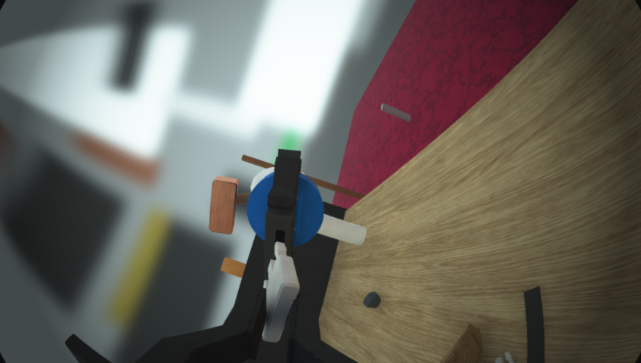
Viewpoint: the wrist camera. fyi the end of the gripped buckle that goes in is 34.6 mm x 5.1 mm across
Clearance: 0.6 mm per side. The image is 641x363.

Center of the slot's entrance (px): [279, 253]
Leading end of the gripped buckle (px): [273, 264]
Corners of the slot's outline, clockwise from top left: [275, 229], [285, 230], [282, 274], [274, 273]
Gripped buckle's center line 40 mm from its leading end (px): [278, 312]
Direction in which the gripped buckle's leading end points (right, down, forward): [-0.23, -0.21, 0.95]
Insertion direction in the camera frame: [-0.07, -0.20, 0.98]
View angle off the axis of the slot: 30 deg
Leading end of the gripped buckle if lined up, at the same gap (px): [275, 273]
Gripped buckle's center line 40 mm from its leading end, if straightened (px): [263, 311]
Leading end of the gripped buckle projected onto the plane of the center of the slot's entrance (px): [277, 245]
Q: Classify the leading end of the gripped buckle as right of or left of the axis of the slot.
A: Left
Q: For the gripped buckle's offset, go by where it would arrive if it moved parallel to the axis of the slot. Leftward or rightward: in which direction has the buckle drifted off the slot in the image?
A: Leftward
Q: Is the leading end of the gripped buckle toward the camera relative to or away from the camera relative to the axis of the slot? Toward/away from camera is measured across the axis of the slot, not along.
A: Toward
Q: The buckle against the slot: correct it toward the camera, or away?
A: away
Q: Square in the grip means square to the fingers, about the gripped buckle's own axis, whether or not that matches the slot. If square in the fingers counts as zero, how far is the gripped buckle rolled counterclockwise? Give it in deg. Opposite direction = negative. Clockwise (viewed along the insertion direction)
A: -13
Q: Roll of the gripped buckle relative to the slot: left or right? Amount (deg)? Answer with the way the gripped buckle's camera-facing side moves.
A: Right, 13 deg
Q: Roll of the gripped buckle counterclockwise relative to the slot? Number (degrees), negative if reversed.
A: -13
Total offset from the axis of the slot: 6.3 mm
